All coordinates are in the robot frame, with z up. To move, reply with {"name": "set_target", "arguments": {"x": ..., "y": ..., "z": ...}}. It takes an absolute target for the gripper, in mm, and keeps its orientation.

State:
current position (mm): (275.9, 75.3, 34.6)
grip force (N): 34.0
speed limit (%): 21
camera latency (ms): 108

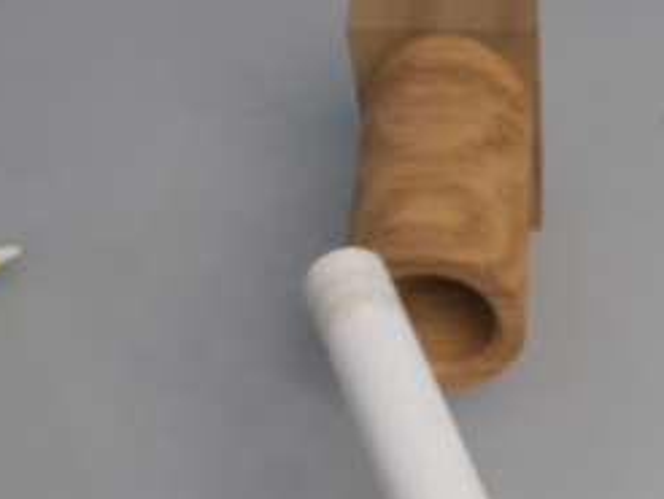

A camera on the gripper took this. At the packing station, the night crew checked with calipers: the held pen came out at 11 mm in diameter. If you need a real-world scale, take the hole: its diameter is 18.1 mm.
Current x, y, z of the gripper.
(275.9, 75.3, 34.6)

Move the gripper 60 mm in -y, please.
{"name": "set_target", "arguments": {"x": 275.9, "y": 15.3, "z": 34.6}}

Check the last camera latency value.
108 ms
